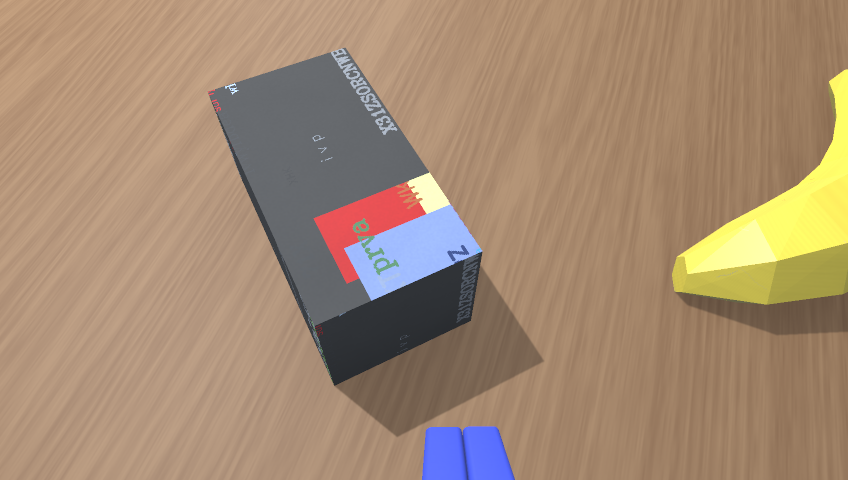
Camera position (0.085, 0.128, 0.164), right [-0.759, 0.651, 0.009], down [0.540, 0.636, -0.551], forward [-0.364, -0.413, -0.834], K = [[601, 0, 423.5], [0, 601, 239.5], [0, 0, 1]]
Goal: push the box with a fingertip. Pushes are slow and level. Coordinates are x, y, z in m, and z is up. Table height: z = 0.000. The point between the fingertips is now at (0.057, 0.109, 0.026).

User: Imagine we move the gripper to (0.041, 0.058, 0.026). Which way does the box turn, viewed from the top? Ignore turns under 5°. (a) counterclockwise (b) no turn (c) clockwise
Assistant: b

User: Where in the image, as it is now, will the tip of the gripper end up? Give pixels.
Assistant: (375, 270)

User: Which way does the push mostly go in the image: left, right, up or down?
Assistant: up

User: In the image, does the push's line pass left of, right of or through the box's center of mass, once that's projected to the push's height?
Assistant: Through it
